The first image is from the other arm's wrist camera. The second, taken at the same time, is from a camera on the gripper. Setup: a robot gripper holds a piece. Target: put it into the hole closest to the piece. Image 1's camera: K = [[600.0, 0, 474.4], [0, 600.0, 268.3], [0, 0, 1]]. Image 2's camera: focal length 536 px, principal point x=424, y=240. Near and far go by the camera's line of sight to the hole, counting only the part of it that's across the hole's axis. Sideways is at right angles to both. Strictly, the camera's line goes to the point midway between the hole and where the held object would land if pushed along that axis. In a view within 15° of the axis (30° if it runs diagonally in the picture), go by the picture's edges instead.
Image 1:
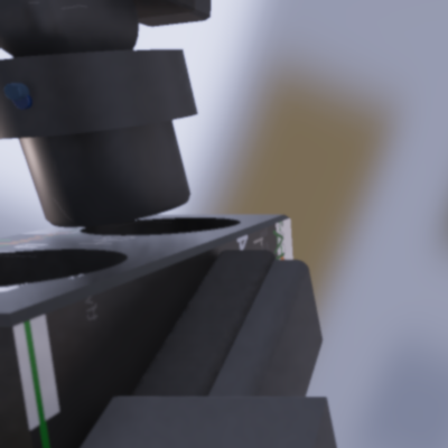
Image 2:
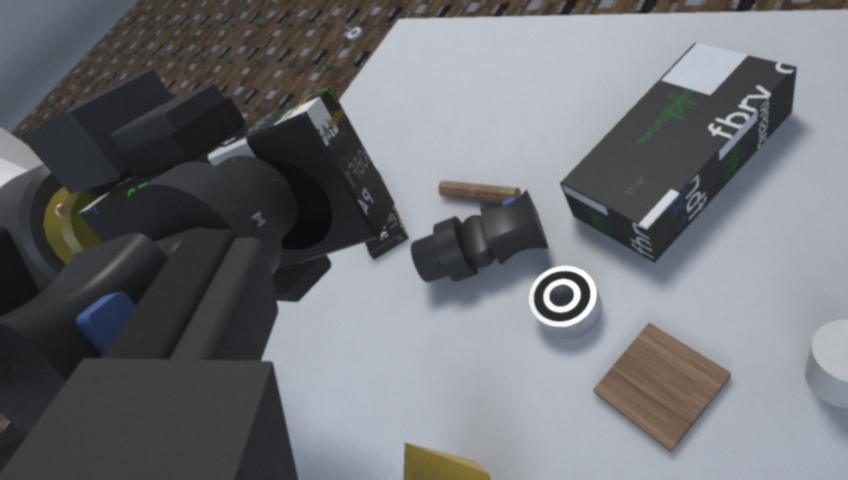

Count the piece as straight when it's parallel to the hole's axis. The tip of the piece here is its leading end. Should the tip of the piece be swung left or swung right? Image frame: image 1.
It should be swung left.

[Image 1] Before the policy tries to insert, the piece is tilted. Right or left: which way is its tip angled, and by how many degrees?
Right, 8.2 degrees

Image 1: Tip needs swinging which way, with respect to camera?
Toward the camera.

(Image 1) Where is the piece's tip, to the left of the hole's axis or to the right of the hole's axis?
Left

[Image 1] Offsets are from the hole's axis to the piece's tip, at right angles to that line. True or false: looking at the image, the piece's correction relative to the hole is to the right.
True
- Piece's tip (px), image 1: x=123, y=210
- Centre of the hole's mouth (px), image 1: x=164, y=225
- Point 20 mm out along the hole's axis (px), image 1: x=153, y=116
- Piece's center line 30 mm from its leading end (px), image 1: x=72, y=36
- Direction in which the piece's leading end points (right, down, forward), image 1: [0.08, 0.94, 0.34]
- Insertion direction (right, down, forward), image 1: [0.00, 0.98, 0.20]
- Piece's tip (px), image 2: x=257, y=197
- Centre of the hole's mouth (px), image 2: x=282, y=207
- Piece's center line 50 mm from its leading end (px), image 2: x=100, y=321
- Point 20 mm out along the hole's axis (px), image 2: x=250, y=250
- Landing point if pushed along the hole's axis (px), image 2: x=262, y=191
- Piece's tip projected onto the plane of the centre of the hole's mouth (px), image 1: x=125, y=227
